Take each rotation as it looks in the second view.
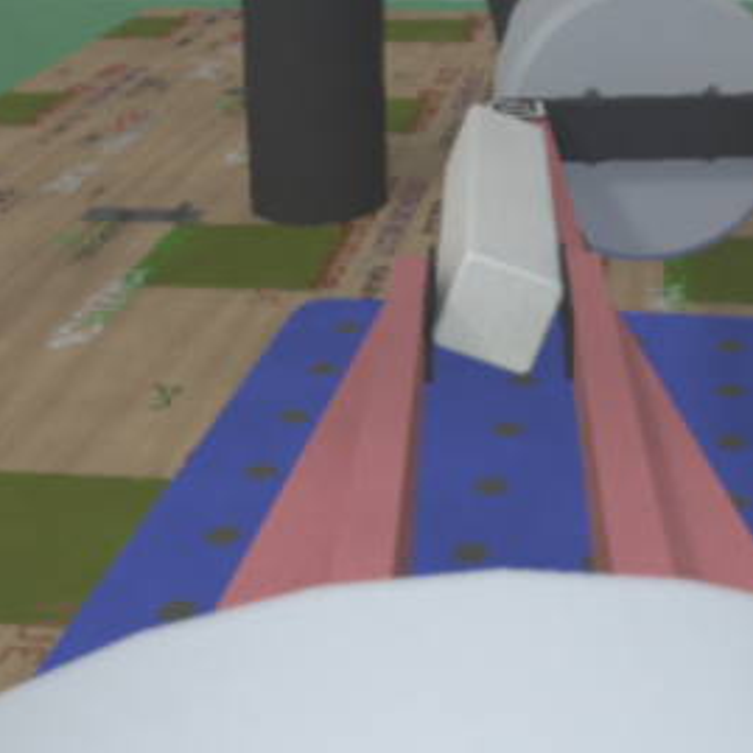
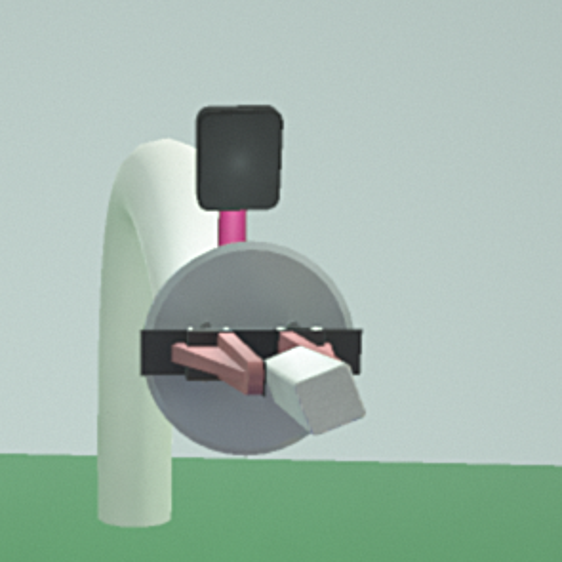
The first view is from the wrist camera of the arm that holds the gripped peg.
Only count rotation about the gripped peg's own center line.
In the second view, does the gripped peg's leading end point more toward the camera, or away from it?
toward
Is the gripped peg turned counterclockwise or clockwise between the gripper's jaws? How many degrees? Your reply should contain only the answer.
22 degrees counterclockwise
